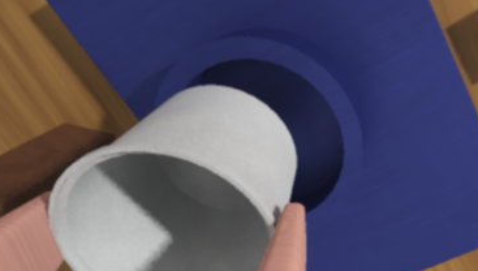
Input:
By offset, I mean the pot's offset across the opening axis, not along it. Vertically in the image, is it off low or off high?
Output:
High
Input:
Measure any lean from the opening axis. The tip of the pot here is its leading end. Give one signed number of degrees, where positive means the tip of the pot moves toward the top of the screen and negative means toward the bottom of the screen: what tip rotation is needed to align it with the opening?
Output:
-6
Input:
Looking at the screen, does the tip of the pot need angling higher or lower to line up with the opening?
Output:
Lower
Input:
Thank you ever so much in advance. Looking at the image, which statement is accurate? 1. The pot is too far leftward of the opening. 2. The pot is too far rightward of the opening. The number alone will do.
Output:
1
